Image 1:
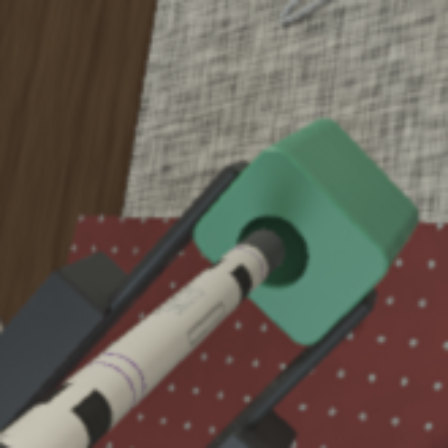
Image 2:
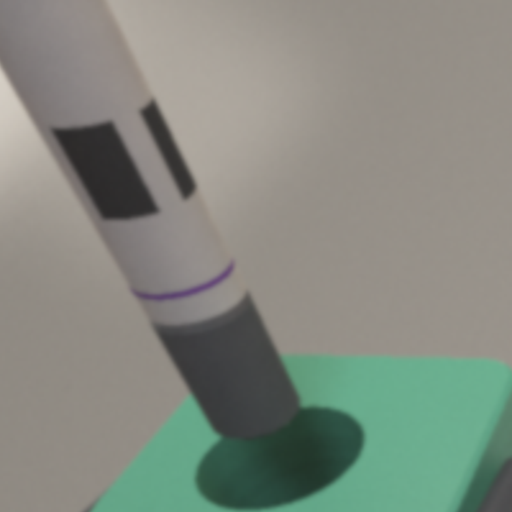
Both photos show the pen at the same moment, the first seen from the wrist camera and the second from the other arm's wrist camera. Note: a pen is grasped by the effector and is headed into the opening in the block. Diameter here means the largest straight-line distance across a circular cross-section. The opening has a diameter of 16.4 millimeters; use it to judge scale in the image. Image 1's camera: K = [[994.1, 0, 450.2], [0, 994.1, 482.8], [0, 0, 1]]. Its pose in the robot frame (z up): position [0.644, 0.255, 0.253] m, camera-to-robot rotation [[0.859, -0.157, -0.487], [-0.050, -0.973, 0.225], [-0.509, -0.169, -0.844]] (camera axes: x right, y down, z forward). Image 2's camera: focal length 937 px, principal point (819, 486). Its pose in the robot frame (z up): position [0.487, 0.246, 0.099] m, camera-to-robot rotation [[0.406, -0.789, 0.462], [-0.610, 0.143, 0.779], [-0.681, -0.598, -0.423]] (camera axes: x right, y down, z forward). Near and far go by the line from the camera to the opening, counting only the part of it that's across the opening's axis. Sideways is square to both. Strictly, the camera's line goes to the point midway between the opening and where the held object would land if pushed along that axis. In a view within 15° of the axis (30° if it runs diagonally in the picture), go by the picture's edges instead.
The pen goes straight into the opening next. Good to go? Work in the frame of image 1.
Yes. It's lined up and straight, so guide it straight in.
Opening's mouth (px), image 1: (272, 252)
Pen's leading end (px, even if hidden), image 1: (266, 248)
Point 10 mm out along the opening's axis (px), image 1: (259, 264)
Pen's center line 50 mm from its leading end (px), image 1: (183, 322)
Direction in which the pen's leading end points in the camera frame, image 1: [0.12, -0.46, 0.88]
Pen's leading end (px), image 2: (260, 419)
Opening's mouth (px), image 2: (281, 455)
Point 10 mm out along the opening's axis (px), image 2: (240, 378)
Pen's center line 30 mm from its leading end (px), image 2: (105, 129)
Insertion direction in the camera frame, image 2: [0.00, 0.73, 0.69]
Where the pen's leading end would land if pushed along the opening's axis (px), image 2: (275, 446)
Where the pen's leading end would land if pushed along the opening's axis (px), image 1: (271, 244)

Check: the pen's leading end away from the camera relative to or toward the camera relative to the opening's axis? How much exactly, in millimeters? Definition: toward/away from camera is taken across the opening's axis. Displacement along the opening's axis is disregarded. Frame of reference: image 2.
Away, 1.9 mm

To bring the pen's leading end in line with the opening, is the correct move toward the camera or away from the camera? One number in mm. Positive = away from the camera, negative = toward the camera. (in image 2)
-1.9
